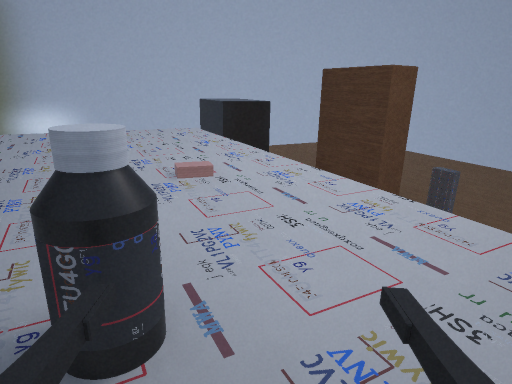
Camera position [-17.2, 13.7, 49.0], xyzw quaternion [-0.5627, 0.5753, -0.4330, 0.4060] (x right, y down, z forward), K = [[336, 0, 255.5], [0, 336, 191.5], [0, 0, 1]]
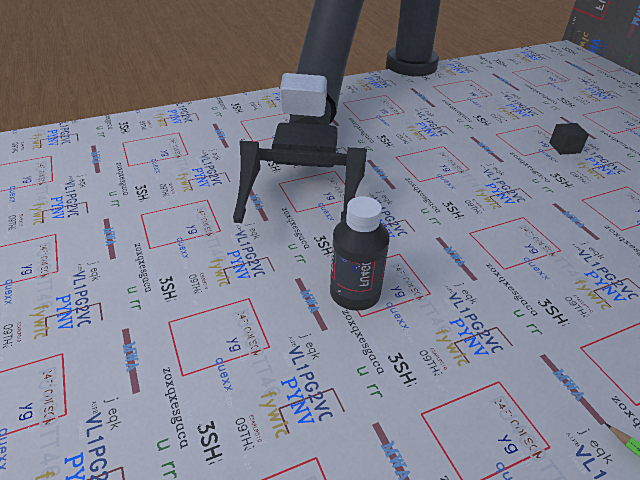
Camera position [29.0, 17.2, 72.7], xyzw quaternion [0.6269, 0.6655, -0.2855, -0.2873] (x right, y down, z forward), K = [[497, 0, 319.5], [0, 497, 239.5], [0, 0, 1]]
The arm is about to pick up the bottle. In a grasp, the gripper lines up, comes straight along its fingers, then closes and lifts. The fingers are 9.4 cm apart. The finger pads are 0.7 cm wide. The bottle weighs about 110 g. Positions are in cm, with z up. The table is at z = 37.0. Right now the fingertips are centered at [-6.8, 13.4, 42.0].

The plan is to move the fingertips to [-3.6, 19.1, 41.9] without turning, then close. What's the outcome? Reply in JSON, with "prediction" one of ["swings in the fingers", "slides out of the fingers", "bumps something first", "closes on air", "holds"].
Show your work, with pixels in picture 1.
Open fingertips: [10, 252] and [225, 255]
Their height above the table: 4.9 cm
Way in: clear.
The fingers overlap it by 2.1 cm from their tips.
Width at the pads: 4.7 cm
Once gripped, the pads press on it about 10° from head-on.
Weight: about 110 g
Center of mass: [104, 258]
The pads can hold that.
Answer: {"prediction": "holds"}

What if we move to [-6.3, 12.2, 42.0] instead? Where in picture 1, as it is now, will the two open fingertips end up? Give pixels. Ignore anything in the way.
[153, 284] and [406, 287]

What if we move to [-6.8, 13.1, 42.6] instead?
[122, 274] and [389, 278]

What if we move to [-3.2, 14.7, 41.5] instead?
[116, 255] and [321, 258]

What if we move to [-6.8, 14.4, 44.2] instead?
[78, 232] and [359, 236]

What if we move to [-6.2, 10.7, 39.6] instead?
[196, 333] and [432, 336]

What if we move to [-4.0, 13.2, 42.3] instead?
[143, 246] and [360, 249]
